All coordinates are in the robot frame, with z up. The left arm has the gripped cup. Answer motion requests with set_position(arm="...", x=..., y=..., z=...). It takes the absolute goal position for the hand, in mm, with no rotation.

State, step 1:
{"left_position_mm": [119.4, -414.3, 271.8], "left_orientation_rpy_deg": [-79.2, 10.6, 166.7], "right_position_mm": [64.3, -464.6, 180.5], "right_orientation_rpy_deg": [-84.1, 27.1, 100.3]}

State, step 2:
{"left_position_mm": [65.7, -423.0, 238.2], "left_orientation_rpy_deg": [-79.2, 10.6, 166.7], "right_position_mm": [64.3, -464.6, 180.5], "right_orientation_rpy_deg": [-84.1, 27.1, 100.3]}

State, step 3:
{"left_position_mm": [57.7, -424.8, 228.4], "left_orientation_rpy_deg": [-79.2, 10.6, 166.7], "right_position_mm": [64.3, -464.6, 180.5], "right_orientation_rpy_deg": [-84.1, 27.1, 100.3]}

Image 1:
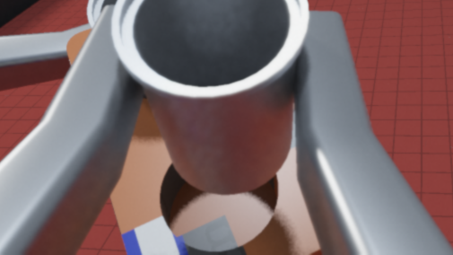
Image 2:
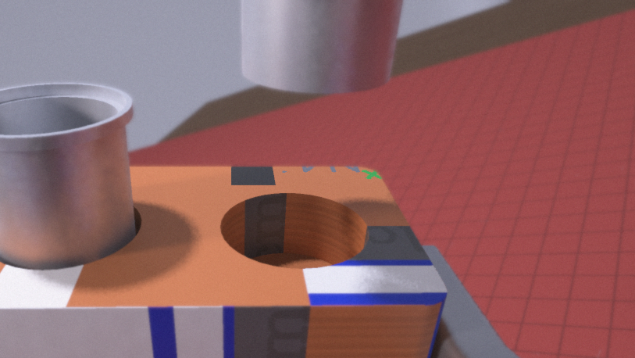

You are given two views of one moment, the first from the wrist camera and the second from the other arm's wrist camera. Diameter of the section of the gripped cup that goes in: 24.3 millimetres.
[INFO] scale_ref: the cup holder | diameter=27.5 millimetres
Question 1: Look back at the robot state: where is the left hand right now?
[57.7, -424.8, 228.4]
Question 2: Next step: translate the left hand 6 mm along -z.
set_position(arm="left", x=57.7, y=-424.8, z=222.4)
